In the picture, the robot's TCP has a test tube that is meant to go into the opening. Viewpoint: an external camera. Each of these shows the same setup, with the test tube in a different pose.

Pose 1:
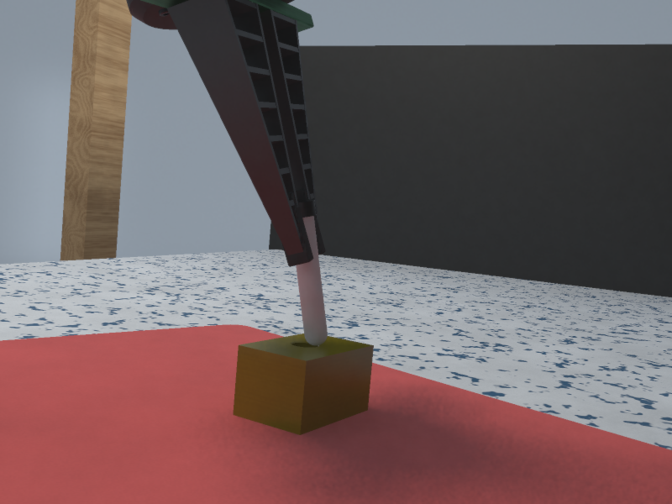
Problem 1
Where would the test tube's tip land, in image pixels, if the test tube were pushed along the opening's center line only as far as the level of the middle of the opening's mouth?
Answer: (317, 345)

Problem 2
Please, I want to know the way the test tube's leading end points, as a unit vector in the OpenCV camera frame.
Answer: [0.11, 0.98, 0.14]

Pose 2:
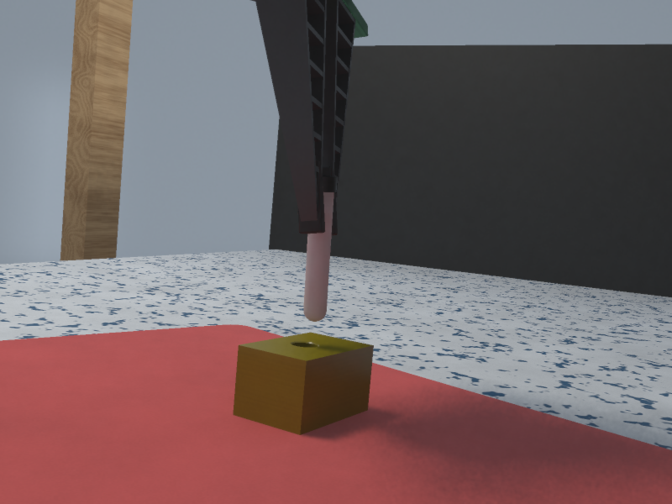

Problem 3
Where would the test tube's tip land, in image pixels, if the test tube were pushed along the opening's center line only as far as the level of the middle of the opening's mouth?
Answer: (312, 345)

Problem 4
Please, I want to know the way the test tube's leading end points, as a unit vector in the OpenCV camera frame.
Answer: [-0.06, 0.99, 0.15]

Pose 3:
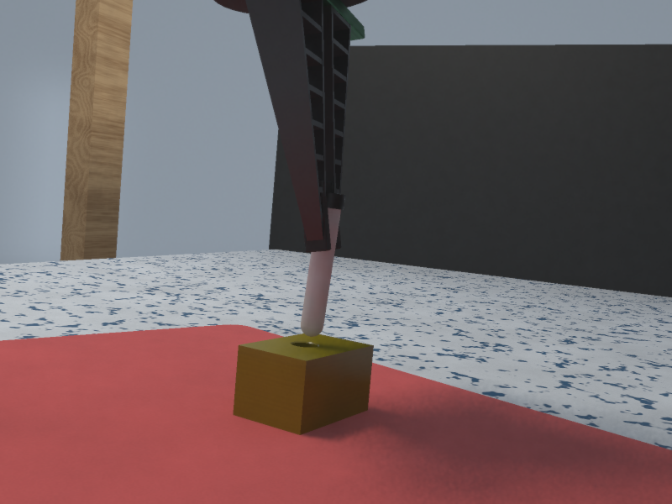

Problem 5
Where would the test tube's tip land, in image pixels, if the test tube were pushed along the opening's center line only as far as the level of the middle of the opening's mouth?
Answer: (309, 344)

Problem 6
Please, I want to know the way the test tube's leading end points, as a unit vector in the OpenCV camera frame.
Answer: [-0.15, 0.99, 0.09]

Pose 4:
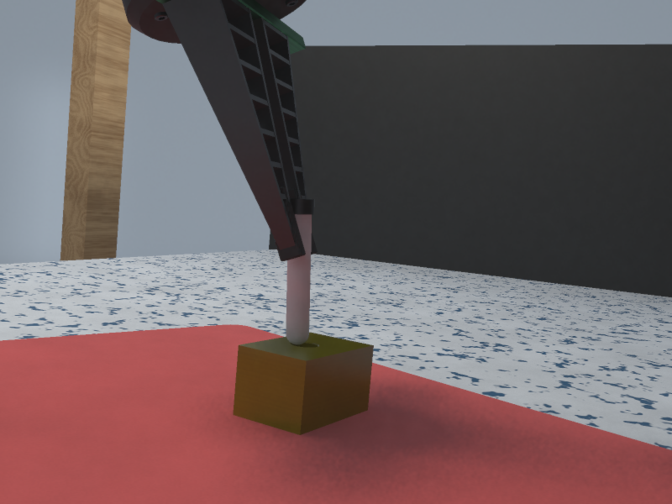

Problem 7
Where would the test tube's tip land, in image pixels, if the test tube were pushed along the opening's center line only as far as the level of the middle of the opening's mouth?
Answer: (297, 344)

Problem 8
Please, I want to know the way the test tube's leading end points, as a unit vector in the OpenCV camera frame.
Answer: [-0.03, 1.00, 0.09]

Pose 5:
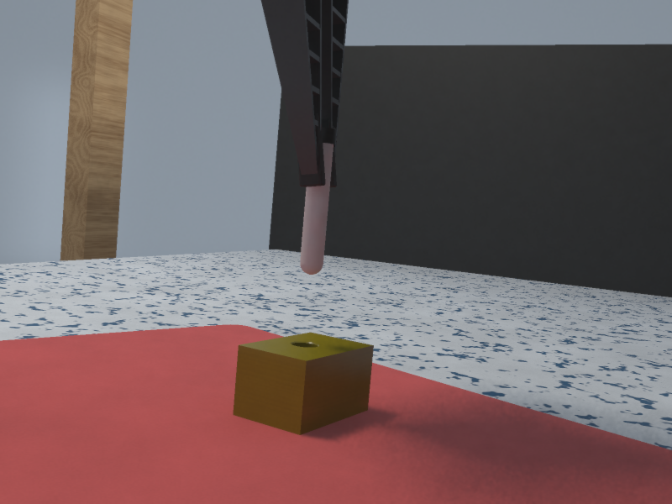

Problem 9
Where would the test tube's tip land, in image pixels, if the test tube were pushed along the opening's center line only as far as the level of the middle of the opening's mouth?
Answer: (304, 344)

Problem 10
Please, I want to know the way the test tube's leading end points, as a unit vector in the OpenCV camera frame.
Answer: [-0.09, 0.99, 0.07]
